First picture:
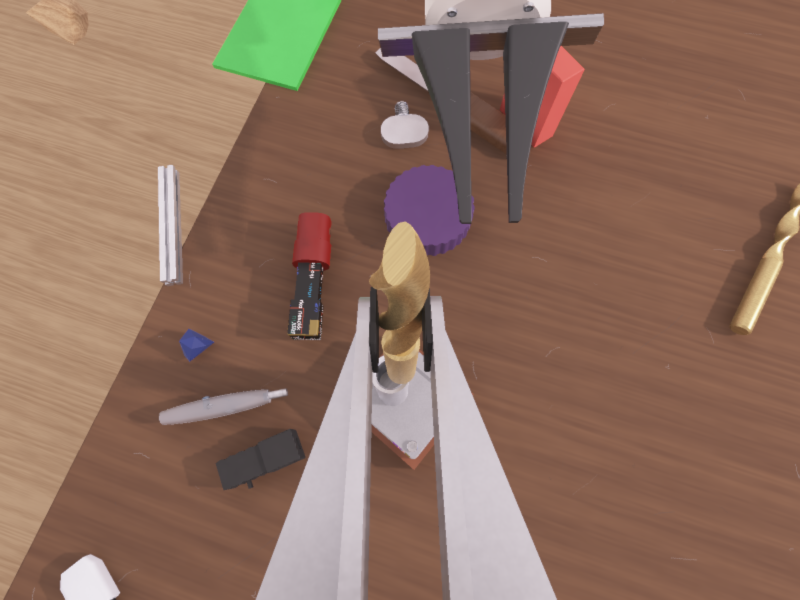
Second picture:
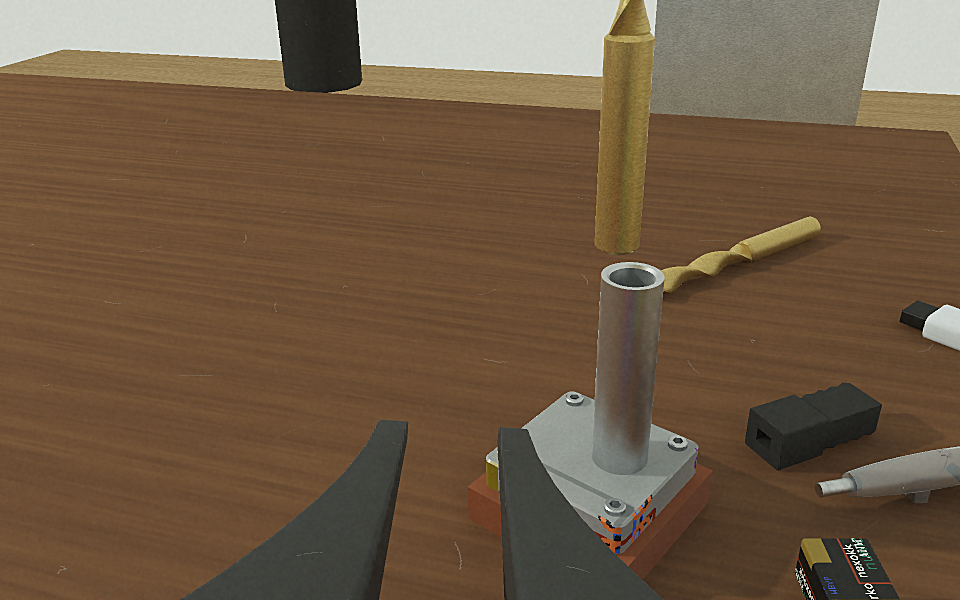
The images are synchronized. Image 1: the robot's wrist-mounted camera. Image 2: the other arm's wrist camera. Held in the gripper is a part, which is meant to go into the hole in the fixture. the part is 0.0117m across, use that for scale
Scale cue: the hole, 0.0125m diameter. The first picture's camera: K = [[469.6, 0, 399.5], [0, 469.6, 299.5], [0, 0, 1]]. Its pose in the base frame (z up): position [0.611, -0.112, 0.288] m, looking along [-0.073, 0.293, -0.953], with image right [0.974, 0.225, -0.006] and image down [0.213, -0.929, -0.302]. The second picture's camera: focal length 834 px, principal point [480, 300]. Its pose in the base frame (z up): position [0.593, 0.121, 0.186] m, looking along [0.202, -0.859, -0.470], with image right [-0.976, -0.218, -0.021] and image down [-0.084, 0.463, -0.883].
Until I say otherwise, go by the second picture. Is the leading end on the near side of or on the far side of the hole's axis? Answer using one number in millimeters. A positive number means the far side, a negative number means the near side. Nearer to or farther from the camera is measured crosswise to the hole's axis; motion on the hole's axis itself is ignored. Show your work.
Leading end at [616, 247], hole at [632, 275]
Gap along the axis ≈ 8.4 mm
Pushed straight in, it lands at [614, 276]
Its miss has a component of 1.7 px to the near side
Scale that way ≈ 1.64 px/mm
Offset = 1.7 / 1.64 = 1.0 mm
Answer: -1.0
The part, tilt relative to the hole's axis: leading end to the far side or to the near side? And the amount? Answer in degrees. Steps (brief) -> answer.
If it were straight, the part would be seen about 66° from end-on
It's seen about 66° from end-on
Its tail end leans 66 - 66 = 0°
Answer: 0°
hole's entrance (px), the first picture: [390, 373]
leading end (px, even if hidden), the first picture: [401, 370]
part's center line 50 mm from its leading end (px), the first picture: [400, 344]
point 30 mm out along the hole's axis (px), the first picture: [388, 361]
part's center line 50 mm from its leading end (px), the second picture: [628, 54]
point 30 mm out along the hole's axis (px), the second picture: [640, 168]
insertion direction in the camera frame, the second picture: [0.02, 0.88, 0.47]
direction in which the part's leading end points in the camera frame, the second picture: [0.02, 0.88, 0.47]
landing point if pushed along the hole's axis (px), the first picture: [401, 373]
